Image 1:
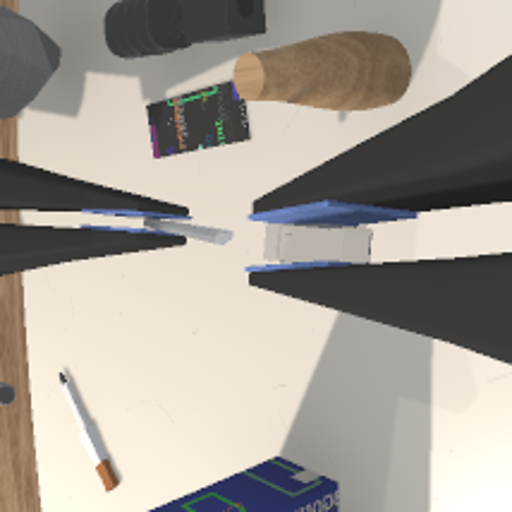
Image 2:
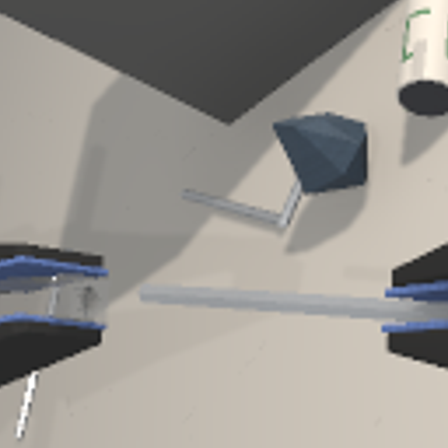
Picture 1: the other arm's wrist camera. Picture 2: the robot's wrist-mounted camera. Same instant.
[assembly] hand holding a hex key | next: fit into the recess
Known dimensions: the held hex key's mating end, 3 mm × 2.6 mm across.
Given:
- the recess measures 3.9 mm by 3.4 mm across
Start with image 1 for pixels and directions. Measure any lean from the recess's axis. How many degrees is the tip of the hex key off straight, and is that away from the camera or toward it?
8.6°, toward the camera

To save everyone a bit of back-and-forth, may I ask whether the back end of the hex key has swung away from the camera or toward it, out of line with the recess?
Away

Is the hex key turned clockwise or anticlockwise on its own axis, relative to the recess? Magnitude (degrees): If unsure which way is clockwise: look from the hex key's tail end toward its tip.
Unclear from this view: somewhere between 22.0° clockwise and 17.0° anticlockwise. A closer look or another angle would help.

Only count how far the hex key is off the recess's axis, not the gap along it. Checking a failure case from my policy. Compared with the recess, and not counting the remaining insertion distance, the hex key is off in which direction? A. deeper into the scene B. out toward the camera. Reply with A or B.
B

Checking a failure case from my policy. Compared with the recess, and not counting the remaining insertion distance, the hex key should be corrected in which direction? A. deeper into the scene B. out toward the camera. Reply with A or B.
A

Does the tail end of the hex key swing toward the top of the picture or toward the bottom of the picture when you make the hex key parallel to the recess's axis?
down

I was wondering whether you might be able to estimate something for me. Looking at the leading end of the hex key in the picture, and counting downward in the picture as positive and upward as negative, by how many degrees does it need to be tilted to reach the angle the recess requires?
-2.7°
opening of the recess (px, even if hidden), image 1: [282, 242]
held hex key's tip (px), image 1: [222, 238]
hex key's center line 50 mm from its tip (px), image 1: [164, 225]
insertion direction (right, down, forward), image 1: [0.54, 0.10, -0.83]
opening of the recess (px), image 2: [89, 298]
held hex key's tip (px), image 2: [144, 293]
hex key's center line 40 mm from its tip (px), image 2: [371, 308]
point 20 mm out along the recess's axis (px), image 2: [167, 295]
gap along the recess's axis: 18.7 mm
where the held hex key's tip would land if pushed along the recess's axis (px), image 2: [72, 296]
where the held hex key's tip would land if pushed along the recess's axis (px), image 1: [267, 241]
